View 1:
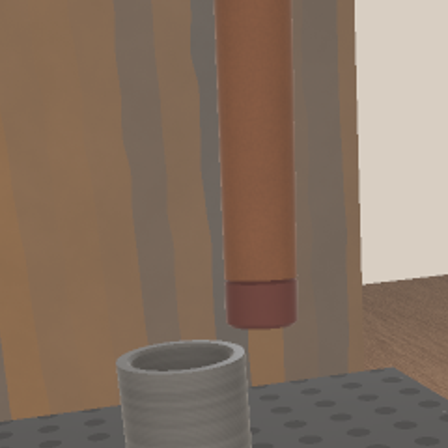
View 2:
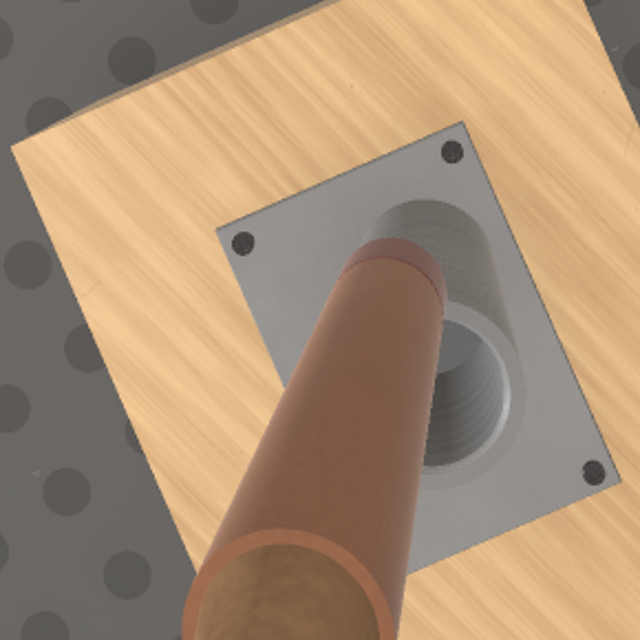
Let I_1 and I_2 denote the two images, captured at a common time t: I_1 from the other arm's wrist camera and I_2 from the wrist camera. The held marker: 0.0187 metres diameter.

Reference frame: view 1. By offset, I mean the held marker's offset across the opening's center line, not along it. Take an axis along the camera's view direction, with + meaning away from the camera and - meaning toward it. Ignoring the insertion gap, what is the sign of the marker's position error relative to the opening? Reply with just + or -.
-

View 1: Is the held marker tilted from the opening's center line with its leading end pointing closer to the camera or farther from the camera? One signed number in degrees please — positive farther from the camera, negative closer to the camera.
-4
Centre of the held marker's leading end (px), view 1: [262, 324]
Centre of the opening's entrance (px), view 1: [180, 355]
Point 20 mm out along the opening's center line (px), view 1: [173, 281]
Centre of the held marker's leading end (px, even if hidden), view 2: [392, 290]
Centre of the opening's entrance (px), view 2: [430, 394]
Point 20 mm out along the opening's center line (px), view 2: [432, 452]
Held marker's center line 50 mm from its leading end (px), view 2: [348, 435]
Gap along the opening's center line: 7 mm
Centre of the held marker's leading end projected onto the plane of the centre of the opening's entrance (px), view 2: [393, 275]
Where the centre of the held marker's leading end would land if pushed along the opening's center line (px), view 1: [263, 352]

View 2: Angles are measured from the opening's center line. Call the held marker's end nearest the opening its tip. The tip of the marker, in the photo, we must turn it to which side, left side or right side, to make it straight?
left

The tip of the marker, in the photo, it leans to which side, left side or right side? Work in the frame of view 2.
right
